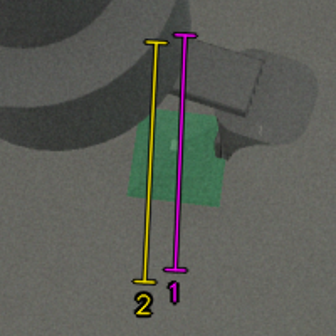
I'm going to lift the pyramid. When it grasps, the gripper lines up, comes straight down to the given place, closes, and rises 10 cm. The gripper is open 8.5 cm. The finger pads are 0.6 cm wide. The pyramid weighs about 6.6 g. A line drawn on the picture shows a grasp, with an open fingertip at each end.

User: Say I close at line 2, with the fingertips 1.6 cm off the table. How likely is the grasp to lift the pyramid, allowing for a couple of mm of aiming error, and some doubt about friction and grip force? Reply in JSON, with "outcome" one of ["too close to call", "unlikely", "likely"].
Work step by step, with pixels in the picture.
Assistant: Open fingertips: [144, 281] and [156, 42]
Way in: clear.
Between the pads: nothing. They close 0.3 cm to the side of it.
Answer: {"outcome": "unlikely"}
